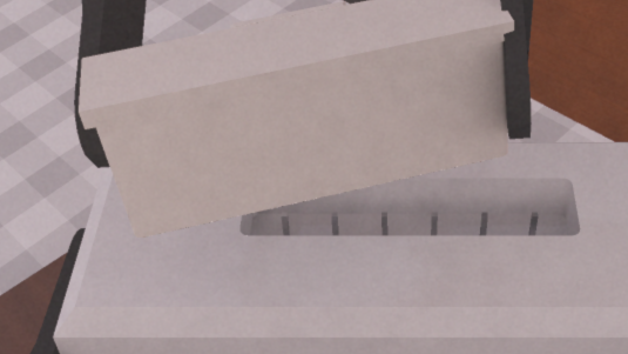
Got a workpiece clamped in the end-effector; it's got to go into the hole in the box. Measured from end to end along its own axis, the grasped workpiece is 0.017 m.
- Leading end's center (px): (320, 172)
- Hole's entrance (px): (409, 205)
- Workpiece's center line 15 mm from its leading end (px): (298, 53)
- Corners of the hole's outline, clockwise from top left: (247, 177), (571, 177), (581, 235), (238, 235)
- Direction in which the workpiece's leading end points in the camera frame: [0.10, 0.80, 0.60]
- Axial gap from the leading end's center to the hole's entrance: 12.5 mm
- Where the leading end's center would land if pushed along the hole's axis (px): (326, 247)
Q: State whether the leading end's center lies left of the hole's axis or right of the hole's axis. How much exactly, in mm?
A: Left, 9.8 mm
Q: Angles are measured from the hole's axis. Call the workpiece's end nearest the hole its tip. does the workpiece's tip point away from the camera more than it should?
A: no
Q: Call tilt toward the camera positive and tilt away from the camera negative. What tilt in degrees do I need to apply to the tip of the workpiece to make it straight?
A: -6.6°
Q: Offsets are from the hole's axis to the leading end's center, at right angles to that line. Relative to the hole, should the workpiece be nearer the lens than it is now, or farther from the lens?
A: Farther
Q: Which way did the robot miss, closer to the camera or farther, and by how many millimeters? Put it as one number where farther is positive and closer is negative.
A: -5.7 mm
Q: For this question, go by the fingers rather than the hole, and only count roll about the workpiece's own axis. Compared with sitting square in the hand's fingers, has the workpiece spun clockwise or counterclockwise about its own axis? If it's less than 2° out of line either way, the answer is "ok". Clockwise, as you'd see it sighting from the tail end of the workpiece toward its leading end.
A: Counterclockwise
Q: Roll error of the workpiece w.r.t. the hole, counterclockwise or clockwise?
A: Counterclockwise
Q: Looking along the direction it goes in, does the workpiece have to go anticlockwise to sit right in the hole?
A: No
